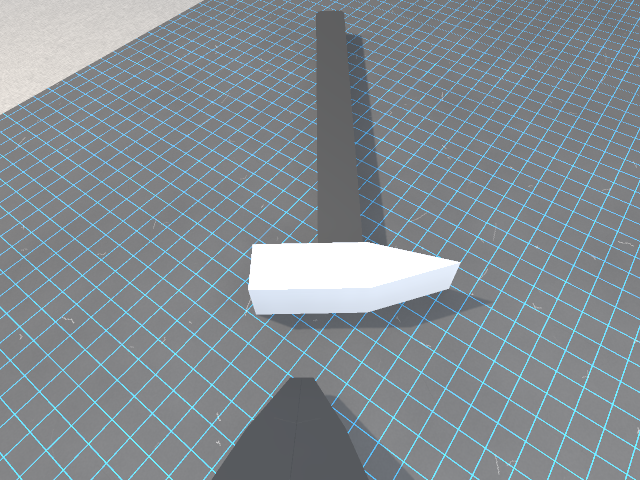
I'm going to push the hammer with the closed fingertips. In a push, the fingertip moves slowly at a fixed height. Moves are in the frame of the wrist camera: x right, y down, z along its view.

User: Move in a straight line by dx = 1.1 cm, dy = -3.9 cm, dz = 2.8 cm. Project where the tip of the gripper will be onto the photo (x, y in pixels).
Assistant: (331, 269)

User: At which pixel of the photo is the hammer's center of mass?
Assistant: (334, 249)

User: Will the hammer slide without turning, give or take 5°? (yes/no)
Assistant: yes
